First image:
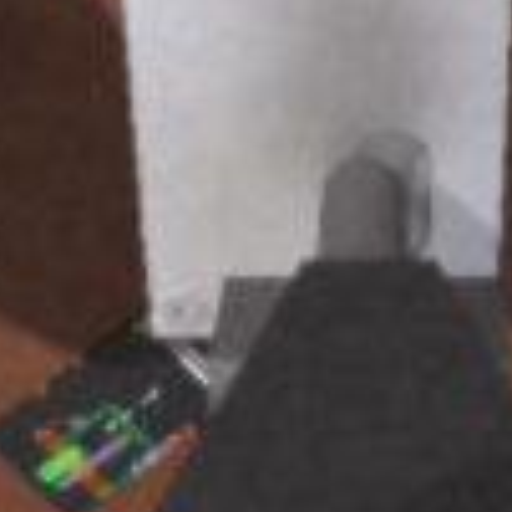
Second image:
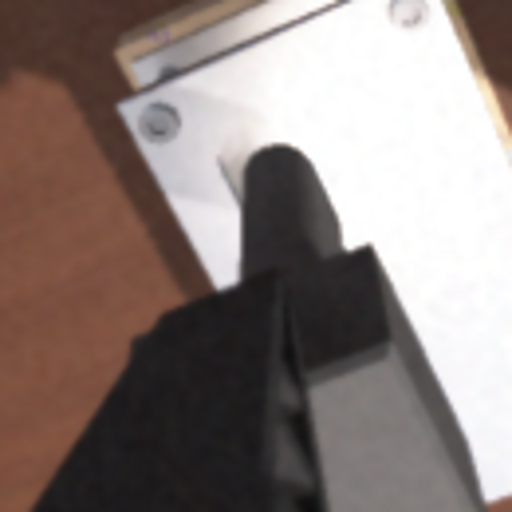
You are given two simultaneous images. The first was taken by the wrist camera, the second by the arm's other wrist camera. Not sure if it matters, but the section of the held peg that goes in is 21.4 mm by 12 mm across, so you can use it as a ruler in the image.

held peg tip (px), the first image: [363, 227]
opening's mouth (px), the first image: [391, 199]
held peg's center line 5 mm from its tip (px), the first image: [363, 241]
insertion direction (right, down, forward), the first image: [-0.01, -0.52, 0.85]
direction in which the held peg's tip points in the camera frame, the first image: [0.00, -0.51, 0.86]
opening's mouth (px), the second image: [268, 185]
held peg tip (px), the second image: [292, 202]
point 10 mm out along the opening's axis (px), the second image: [267, 212]
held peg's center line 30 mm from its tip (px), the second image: [298, 303]
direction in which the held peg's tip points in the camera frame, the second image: [0.02, -0.38, 0.92]
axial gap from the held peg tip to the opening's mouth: 10.4 mm
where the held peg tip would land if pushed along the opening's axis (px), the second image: [291, 174]
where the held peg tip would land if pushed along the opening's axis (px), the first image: [363, 199]

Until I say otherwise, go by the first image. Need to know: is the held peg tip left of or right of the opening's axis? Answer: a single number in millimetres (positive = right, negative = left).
-4.3

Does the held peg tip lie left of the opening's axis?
yes

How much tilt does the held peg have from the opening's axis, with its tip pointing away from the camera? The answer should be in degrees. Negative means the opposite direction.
+1
